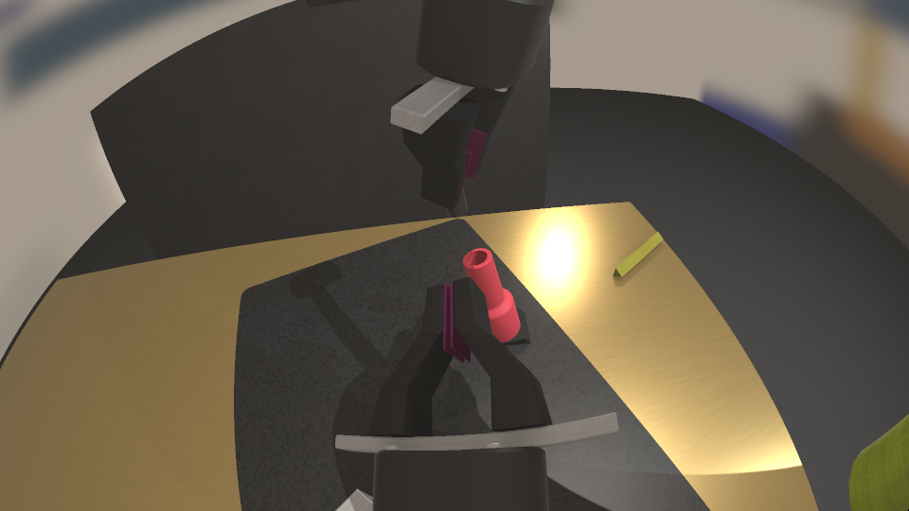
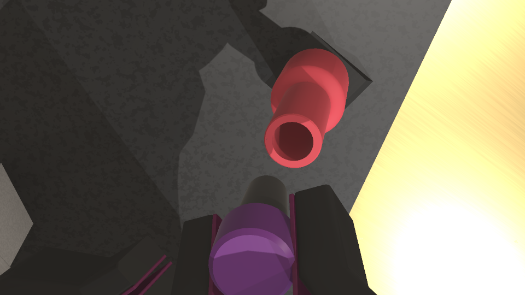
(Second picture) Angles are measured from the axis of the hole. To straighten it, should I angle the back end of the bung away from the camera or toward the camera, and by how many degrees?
Away from the camera, 4 degrees

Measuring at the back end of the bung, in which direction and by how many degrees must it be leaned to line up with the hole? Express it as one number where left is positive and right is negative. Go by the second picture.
+4°

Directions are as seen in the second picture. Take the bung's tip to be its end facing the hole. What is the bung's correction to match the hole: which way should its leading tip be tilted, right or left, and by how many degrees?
Right, 4 degrees

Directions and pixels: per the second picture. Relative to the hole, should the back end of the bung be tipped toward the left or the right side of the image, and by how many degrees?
Toward the left side, 4 degrees

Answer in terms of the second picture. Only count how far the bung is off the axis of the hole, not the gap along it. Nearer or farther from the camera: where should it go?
nearer

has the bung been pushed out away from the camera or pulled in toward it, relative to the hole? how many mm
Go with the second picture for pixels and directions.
pushed out away from the camera, 2 mm

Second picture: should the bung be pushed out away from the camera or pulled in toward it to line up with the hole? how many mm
pulled in toward the camera, 2 mm

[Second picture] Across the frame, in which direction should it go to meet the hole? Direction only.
right
